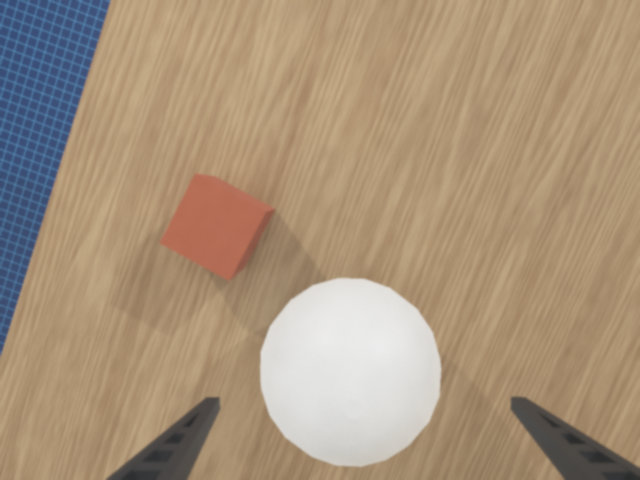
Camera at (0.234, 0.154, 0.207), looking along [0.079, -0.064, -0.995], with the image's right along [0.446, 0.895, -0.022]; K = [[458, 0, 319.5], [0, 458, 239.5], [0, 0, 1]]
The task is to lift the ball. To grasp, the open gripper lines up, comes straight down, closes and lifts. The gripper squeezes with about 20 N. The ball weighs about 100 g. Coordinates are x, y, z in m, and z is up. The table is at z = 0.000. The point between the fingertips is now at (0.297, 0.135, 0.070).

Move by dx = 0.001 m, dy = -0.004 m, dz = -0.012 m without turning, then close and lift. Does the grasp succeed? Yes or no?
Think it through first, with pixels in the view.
Open fingertips: (220, 394) and (486, 394)
Their height above the table: 0.058 m
Way in: clear.
The fingers overlap it by 0.011 m from their tips.
They meet a corner or a slope.
That's too steep for friction to hold.
Answer: No

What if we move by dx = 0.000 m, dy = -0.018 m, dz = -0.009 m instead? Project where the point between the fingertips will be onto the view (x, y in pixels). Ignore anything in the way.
(314, 413)

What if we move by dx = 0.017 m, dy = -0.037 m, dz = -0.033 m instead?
(291, 441)

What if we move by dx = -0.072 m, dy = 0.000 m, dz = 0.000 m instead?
(257, 193)

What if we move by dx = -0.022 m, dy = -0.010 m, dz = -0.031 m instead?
(308, 327)

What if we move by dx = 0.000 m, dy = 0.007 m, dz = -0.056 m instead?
(369, 336)

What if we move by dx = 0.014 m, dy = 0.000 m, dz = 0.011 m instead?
(387, 461)

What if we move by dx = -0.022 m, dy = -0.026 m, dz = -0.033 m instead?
(271, 341)
